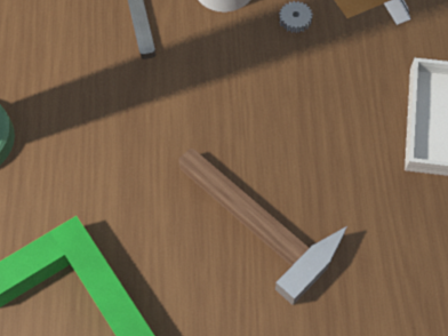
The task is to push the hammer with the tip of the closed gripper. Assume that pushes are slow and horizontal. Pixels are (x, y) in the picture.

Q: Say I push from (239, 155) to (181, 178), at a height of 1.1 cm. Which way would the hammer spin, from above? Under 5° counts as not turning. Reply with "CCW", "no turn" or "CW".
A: CCW

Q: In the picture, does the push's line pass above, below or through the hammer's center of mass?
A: Above it

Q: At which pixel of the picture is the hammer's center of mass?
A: (301, 261)
